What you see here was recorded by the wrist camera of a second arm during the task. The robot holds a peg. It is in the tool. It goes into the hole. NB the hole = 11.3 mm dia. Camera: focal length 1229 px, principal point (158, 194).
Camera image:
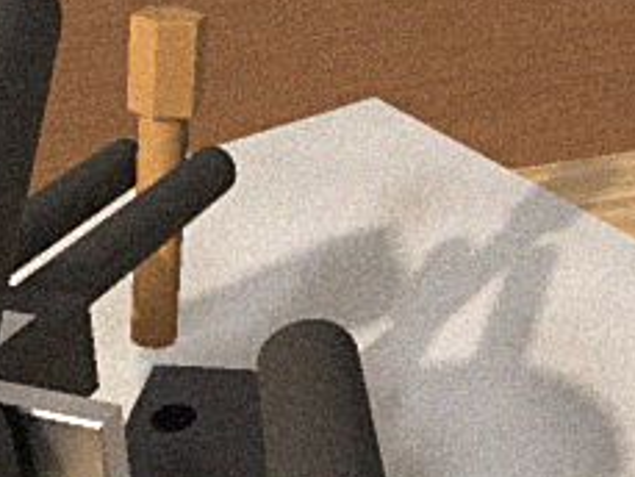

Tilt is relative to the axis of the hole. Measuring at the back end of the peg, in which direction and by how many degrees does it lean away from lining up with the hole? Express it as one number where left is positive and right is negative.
-10.9°

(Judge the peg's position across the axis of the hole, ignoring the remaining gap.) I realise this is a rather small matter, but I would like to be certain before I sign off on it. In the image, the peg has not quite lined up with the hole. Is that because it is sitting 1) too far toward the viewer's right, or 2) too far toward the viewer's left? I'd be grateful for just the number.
2

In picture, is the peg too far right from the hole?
No

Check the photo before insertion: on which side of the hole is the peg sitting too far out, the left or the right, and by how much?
The left, 1.6 mm

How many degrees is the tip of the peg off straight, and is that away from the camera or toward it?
4.1°, toward the camera

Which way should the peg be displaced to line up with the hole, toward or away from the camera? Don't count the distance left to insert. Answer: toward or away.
toward
